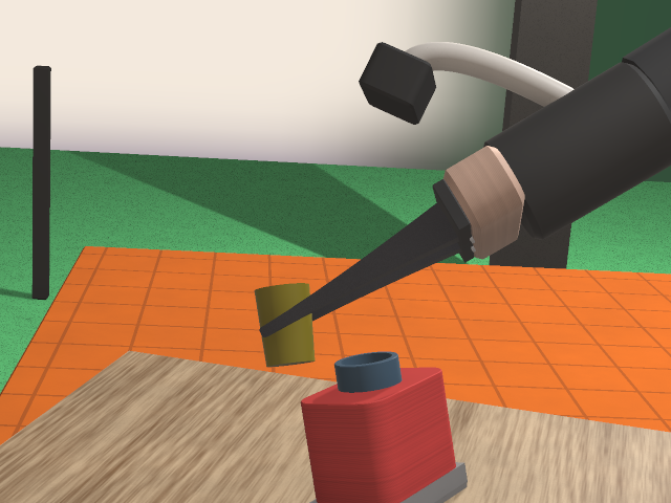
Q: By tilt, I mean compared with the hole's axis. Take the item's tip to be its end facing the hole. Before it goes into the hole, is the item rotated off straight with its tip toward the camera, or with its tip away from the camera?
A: It's rotated with its tip toward the camera.

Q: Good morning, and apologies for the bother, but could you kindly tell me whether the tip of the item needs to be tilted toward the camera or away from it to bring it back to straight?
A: Away

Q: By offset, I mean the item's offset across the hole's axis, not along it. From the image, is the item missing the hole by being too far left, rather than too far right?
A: Yes

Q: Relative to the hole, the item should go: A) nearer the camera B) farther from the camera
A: B

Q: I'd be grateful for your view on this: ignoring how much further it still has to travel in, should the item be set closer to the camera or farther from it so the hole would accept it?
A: farther

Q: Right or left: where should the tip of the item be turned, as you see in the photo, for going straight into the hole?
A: right

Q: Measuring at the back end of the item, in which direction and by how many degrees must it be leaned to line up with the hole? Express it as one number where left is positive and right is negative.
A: +2°
